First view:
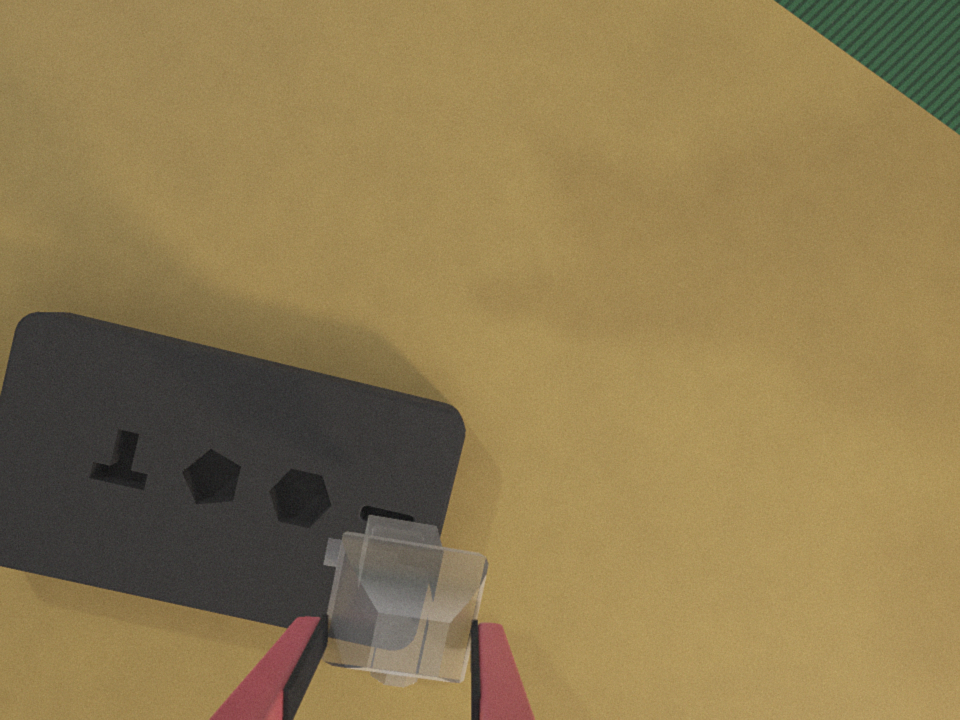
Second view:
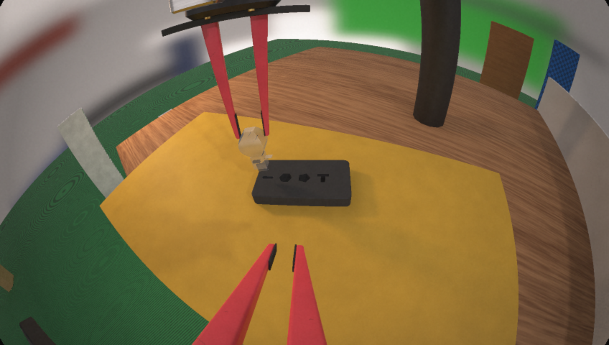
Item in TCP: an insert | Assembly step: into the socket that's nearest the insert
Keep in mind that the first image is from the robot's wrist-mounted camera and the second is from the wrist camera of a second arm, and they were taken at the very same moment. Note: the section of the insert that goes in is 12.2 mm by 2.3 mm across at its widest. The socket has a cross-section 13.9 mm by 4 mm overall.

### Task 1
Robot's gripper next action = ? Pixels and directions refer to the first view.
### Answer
Tilt the insert's tail end 4° to the left, pivoting on its tip. Twist it 2° clockwise, as seen from its tail end. Shift the insert 3 mm to the left. Then push it straight in.
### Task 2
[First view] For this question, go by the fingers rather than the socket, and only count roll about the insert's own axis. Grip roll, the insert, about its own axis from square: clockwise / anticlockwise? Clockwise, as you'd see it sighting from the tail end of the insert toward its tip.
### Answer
clockwise
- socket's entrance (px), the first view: [387, 518]
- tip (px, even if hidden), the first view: [397, 533]
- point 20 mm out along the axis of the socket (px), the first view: [382, 541]
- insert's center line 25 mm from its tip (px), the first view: [401, 572]
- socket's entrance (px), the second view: [267, 177]
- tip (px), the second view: [263, 170]
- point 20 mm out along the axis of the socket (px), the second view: [264, 165]
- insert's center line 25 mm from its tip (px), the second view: [257, 153]
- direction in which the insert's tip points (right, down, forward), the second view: [0.15, 0.74, 0.66]
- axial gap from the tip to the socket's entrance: 11 mm
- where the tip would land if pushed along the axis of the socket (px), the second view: [265, 177]
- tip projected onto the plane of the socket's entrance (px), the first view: [398, 520]
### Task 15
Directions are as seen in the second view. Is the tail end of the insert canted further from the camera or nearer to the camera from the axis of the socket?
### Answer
further
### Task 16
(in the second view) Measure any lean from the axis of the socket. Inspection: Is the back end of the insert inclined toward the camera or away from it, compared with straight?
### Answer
The back end is inclined 3° away from the camera.
